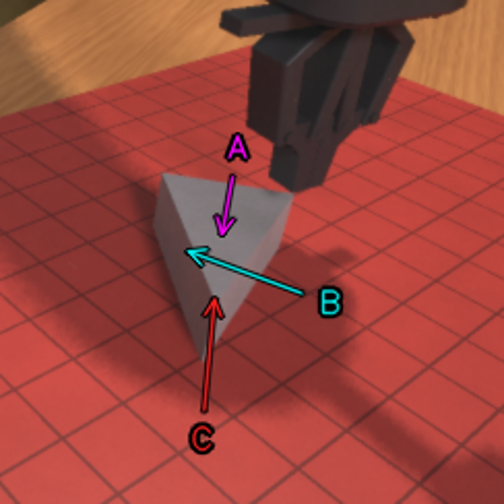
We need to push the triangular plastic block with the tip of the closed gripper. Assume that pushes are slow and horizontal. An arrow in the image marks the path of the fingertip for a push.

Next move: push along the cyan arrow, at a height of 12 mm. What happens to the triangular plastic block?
It slides, and turns clockwise by about 30° (seen from above).
